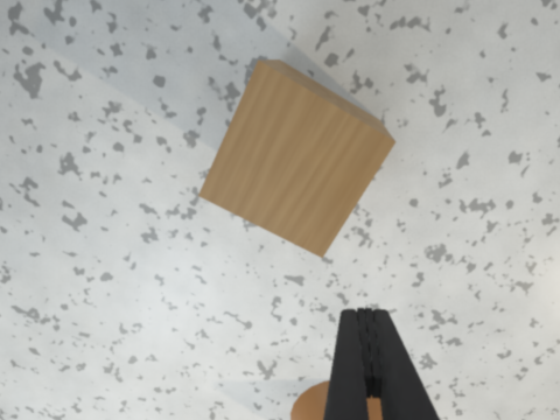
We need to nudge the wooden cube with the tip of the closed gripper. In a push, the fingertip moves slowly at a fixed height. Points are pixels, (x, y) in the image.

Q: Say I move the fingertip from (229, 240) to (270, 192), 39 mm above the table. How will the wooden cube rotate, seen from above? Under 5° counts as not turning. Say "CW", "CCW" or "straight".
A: straight
